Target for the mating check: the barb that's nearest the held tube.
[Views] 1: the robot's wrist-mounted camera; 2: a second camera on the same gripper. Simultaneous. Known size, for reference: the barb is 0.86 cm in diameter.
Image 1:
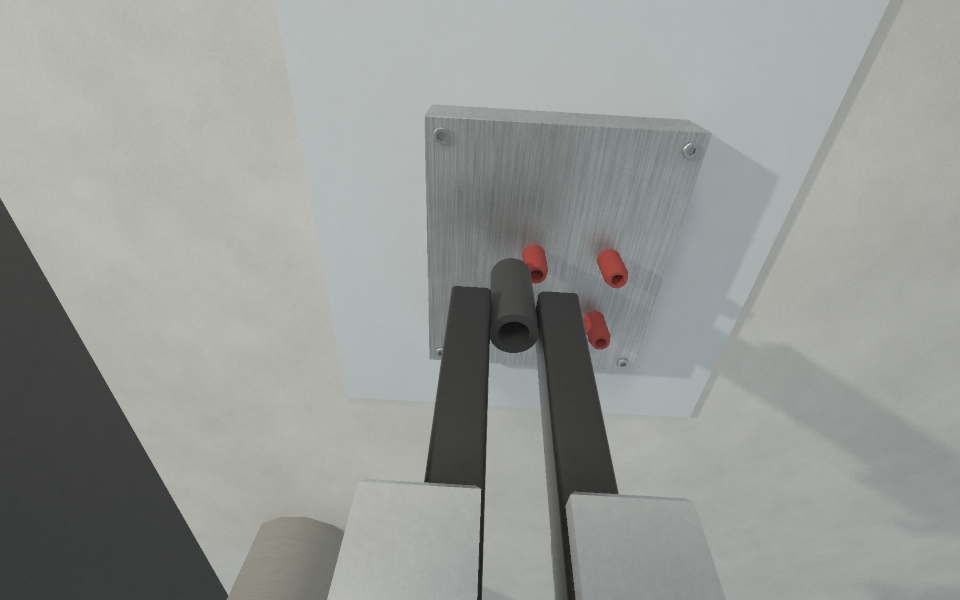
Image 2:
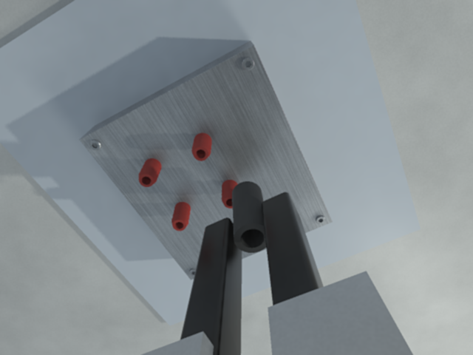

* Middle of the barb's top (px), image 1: [536, 275]
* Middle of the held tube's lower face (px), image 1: [510, 275]
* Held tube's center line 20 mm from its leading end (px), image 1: [512, 308]
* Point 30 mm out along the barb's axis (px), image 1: [544, 328]
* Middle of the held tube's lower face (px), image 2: [246, 194]
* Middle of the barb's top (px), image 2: [230, 202]
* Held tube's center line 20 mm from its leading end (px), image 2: [250, 218]
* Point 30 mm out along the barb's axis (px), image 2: [231, 243]
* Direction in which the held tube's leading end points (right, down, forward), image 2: [-0.04, -0.47, 0.88]
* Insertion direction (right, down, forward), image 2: [-0.04, -0.47, 0.88]
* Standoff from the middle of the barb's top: 0.2 mm
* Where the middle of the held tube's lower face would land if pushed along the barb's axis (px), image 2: [246, 193]
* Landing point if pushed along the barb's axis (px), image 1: [510, 275]
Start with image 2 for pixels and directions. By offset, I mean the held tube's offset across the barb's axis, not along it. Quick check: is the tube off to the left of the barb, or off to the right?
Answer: It's off to the right.
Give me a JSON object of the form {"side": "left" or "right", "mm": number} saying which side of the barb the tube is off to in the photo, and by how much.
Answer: {"side": "right", "mm": 8.0}
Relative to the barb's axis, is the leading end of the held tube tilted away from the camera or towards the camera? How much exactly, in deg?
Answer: 0°
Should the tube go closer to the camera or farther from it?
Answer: Farther
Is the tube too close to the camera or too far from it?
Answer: Too close
